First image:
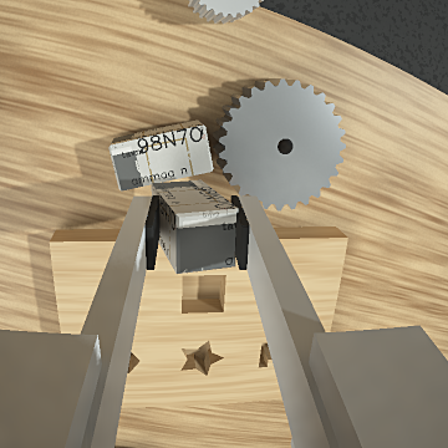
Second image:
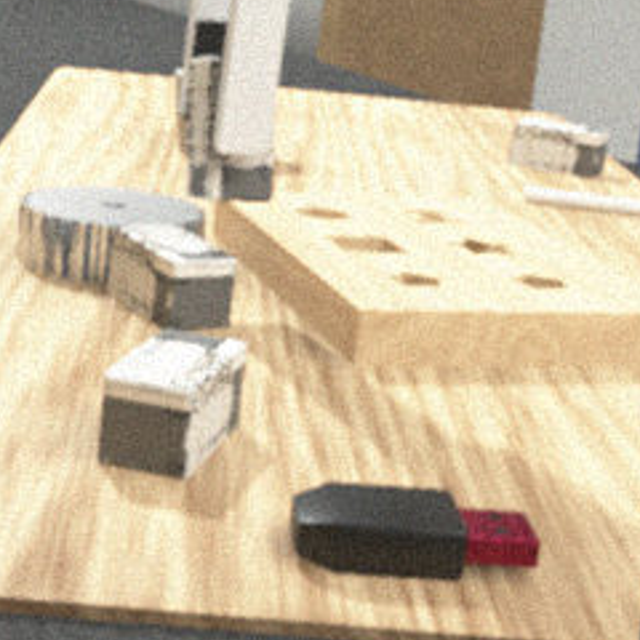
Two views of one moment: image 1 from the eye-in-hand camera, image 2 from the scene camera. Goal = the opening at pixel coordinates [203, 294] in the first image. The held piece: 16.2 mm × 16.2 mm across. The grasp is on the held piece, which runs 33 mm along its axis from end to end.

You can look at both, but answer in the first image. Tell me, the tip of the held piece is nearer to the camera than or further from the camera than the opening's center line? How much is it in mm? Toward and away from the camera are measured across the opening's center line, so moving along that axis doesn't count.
Nearer, 42 mm
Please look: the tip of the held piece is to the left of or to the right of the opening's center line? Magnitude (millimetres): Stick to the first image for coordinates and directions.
Left, 2 mm
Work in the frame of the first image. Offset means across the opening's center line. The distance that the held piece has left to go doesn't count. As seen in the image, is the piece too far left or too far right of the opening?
Too far left
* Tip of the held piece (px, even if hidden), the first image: x=176, y=205
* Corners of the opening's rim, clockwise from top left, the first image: x=182, y=275, x=226, y=274, x=223, y=312, x=181, y=313
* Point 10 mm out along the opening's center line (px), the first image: x=206, y=307
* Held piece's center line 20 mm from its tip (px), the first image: x=193, y=225
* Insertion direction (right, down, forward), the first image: [-0.09, -0.34, 0.93]
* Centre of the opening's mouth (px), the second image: x=365, y=244
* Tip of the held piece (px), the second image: x=228, y=200
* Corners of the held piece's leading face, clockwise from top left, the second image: x=189, y=198, x=248, y=199, x=268, y=202, x=207, y=201
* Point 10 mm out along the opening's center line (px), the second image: x=369, y=205
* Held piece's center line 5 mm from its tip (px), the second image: x=228, y=178
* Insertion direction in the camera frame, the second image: [-0.10, 0.97, 0.21]
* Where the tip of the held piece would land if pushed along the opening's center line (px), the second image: x=223, y=253
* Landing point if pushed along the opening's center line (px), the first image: x=173, y=194
